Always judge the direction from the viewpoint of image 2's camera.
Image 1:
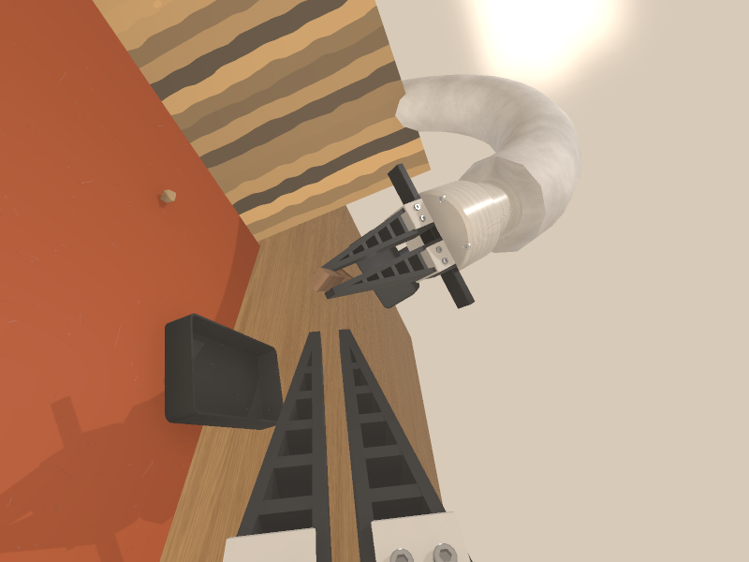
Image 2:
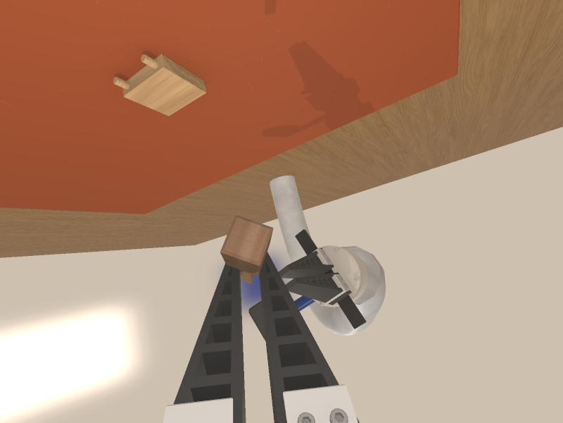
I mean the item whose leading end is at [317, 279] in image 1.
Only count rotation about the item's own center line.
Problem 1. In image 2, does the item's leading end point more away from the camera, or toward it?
away
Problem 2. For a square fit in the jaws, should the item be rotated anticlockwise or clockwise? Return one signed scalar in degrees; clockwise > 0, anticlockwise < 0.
-24
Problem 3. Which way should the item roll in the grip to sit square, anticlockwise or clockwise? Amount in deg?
24 degrees anticlockwise
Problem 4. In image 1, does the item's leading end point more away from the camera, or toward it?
toward
